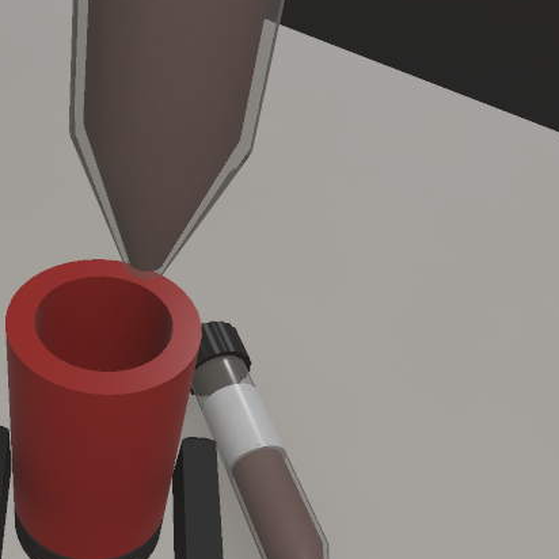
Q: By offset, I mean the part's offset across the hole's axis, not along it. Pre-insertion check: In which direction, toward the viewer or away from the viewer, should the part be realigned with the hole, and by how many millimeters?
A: Away from the viewer, 11.1 mm
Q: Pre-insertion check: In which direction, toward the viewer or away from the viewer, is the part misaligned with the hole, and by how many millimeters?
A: Toward the viewer, 11.1 mm
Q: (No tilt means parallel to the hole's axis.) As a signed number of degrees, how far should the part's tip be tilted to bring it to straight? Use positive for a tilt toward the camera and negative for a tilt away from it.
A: -2°
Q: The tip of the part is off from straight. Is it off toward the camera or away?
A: toward
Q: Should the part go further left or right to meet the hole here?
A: left
